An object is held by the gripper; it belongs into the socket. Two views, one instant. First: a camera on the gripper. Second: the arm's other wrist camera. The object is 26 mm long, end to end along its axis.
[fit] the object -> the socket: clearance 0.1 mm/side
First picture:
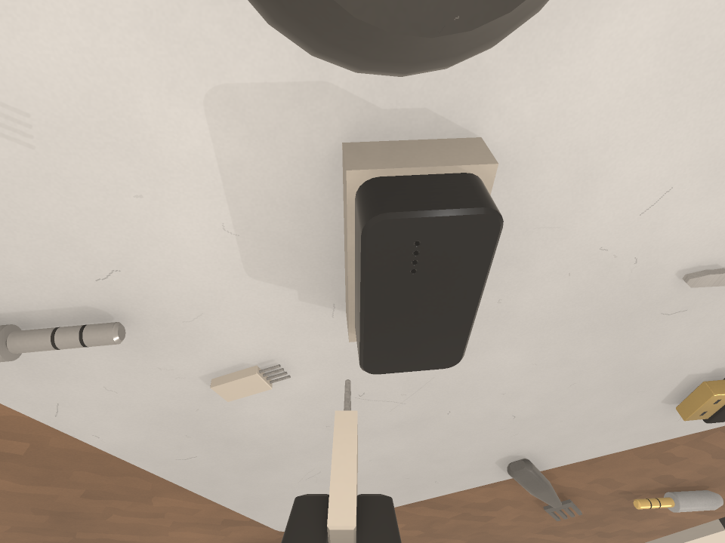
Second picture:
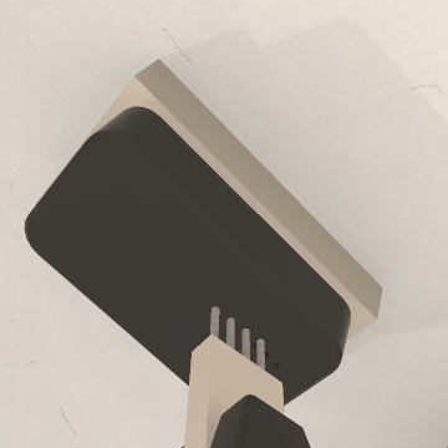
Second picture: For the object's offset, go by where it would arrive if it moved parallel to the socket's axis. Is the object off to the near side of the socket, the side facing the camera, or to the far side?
near

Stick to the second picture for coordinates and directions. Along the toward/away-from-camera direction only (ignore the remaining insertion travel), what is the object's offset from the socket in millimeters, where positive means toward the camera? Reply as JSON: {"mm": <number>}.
{"mm": 19}

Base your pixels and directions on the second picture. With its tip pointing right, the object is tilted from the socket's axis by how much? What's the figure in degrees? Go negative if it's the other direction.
-14.6

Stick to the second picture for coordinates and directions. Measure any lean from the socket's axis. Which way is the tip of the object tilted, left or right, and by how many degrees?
Left, 14.6 degrees

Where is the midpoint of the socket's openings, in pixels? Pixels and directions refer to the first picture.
[415, 258]

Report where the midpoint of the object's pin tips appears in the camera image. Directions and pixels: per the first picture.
[348, 396]

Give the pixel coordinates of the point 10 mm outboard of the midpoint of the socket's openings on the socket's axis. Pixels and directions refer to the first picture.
[425, 294]

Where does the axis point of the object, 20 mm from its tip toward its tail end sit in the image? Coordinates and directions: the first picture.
[344, 505]

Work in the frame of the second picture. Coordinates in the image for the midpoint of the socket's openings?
[261, 350]

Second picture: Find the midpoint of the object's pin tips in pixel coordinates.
[238, 326]

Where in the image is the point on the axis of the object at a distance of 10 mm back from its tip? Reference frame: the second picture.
[238, 378]

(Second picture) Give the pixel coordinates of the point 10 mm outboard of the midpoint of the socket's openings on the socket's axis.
[247, 385]

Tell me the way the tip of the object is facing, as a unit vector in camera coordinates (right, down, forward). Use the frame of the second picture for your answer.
[-0.01, -0.66, 0.75]

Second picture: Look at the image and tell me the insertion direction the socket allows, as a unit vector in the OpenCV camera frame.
[0.23, -0.58, 0.78]

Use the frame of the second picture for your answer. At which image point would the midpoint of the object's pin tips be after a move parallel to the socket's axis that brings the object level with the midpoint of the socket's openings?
[275, 246]

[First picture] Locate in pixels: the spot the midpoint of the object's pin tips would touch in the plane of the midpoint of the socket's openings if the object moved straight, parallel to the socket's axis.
[339, 302]

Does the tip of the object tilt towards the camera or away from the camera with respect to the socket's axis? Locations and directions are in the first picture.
Away

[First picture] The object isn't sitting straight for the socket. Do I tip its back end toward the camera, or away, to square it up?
Away

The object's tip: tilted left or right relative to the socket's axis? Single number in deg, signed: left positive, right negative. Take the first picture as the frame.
-3.9
